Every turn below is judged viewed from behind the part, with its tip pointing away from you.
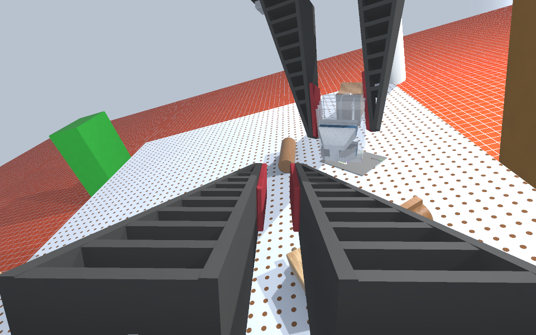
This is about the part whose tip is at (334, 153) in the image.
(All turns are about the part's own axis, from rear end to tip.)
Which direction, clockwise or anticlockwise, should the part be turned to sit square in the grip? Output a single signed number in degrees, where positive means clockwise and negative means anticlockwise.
11
